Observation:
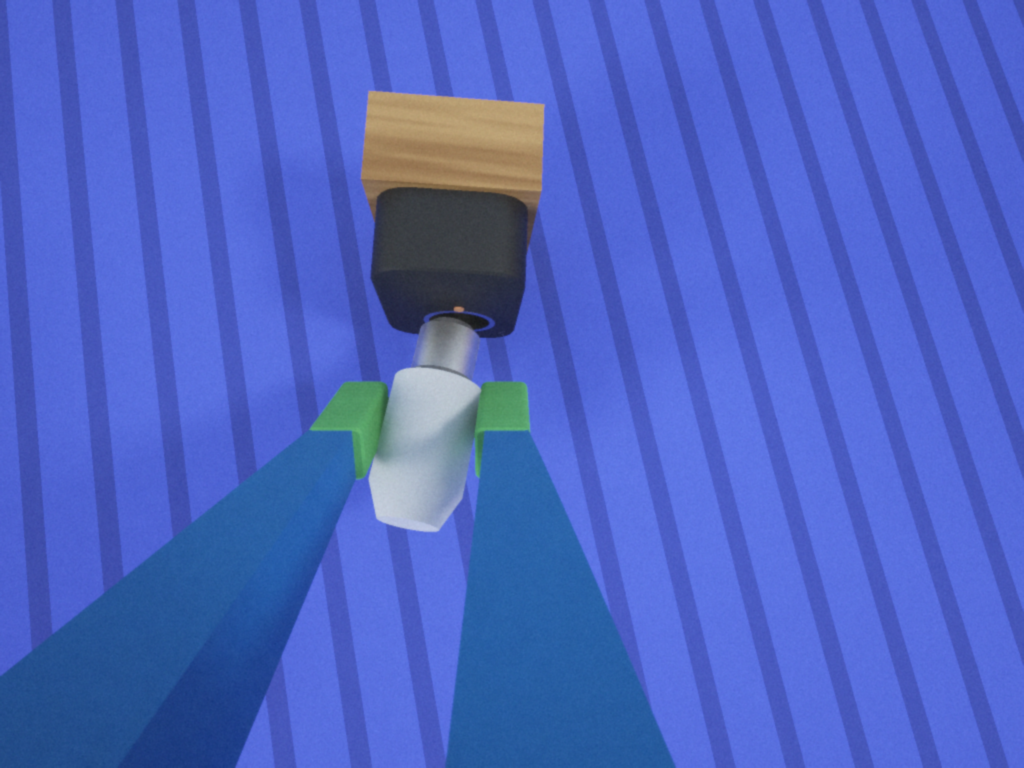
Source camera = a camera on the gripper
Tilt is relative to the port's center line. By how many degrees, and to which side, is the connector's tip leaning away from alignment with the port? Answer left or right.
8.4 degrees, right
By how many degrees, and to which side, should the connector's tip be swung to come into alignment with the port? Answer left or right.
8.4 degrees, left
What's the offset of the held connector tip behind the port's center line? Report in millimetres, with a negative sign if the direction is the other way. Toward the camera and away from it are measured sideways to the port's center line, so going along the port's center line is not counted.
-3
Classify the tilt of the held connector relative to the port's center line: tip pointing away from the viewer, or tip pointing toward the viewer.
Away
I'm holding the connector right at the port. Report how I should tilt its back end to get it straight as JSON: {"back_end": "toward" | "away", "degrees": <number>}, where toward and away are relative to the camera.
{"back_end": "away", "degrees": 10.1}
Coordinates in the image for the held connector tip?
(452, 327)
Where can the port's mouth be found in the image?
(459, 321)
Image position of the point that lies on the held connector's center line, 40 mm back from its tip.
(411, 509)
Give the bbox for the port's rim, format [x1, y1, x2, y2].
[429, 312, 489, 330]
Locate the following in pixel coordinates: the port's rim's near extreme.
(460, 312)
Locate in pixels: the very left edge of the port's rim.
(429, 319)
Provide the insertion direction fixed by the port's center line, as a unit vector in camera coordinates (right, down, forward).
[0.04, -0.98, 0.20]
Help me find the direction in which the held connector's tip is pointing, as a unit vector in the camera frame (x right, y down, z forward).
[0.16, -0.91, 0.37]
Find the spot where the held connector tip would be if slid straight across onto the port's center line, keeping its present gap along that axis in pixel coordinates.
(458, 331)
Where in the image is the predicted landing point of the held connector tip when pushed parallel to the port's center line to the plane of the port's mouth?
(452, 317)
